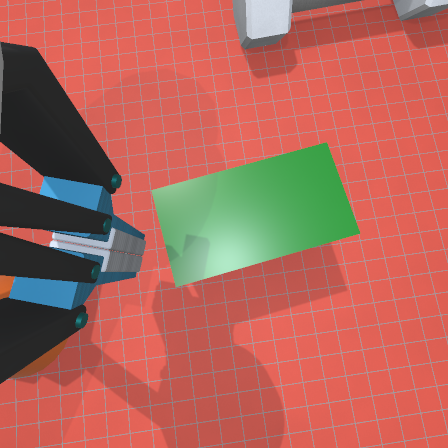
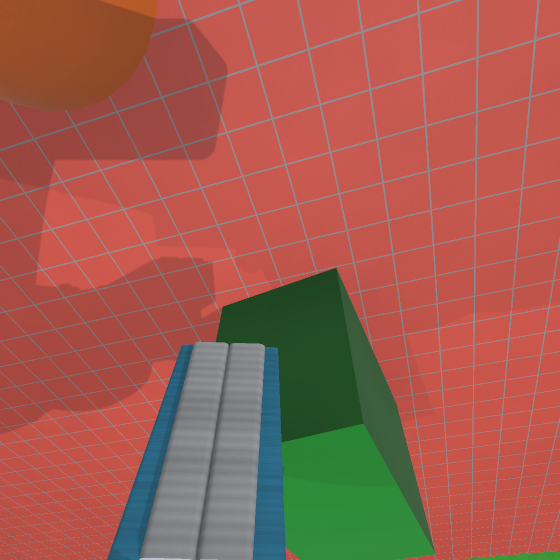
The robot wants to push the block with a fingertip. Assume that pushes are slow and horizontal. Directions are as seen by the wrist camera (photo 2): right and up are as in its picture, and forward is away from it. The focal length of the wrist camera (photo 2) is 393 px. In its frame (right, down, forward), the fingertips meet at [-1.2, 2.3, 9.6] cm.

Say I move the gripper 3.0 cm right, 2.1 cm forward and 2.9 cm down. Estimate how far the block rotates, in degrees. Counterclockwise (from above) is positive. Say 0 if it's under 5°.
-17

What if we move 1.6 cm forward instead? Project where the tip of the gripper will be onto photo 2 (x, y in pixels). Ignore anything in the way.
[238, 360]

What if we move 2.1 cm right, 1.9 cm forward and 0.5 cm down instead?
[310, 373]
